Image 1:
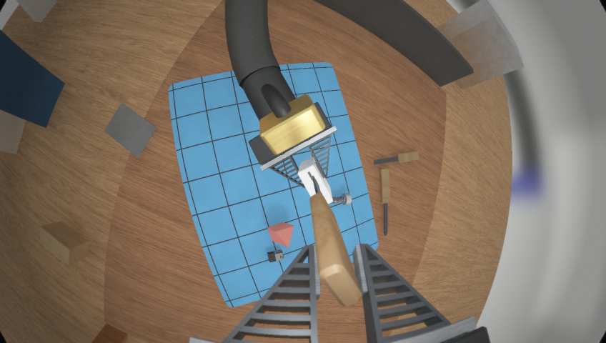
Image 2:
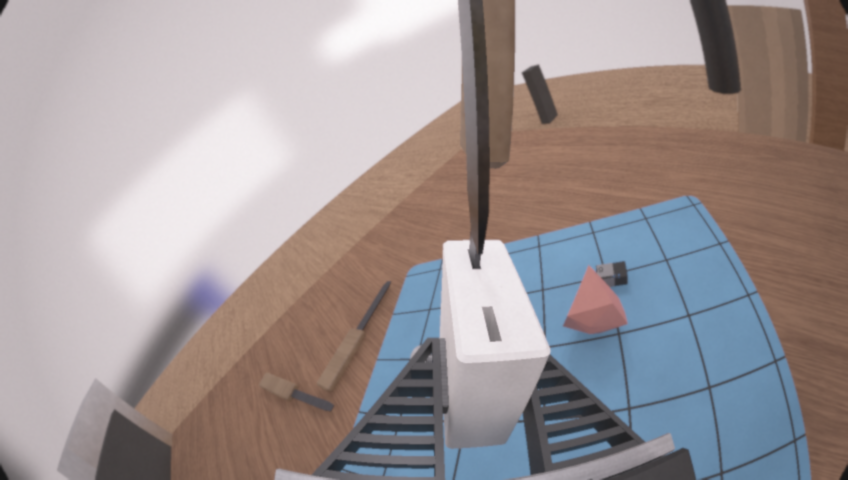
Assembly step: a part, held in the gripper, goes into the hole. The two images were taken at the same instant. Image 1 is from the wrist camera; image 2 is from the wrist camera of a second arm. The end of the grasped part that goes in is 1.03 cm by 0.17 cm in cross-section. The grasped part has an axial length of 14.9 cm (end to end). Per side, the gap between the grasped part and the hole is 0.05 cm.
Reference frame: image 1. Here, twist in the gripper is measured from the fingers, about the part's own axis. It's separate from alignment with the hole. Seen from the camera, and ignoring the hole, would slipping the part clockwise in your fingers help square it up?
Yes
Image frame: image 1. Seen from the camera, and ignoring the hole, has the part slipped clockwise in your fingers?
No
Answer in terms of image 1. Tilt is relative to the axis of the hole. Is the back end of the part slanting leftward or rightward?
It slants rightward.
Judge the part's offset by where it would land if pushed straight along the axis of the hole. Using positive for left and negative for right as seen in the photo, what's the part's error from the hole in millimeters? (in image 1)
-4 mm
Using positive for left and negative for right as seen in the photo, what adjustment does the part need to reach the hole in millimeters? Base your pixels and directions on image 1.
+4 mm
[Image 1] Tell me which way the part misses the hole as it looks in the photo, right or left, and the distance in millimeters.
Right, 4 millimeters
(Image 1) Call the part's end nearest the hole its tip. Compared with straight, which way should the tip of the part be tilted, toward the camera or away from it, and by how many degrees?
Toward the camera, 2°
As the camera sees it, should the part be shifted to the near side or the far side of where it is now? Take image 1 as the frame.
the far side
